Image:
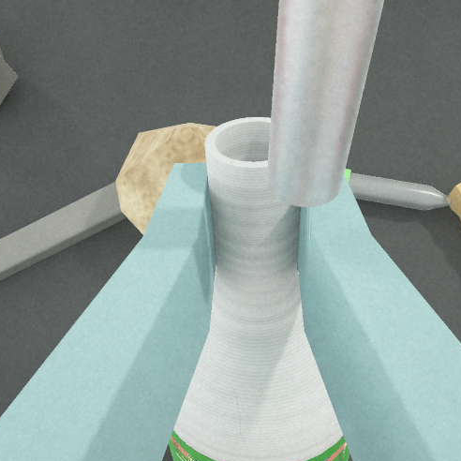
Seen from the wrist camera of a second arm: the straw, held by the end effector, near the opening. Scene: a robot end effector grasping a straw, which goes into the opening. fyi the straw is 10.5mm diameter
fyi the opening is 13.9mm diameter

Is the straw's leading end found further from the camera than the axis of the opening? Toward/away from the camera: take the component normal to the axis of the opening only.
no
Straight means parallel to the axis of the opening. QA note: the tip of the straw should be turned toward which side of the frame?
Right
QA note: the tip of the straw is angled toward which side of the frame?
Left
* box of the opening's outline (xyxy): [214, 121, 294, 161]
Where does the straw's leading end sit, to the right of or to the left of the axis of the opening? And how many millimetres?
8 mm right
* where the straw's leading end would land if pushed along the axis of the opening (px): (302, 198)
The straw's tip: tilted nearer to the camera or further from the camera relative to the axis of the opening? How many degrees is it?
7.4° further
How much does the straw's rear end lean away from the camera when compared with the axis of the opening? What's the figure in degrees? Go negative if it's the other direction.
-7.4
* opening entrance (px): (254, 140)
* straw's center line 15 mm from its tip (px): (318, 84)
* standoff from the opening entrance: 3 mm
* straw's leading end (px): (303, 181)
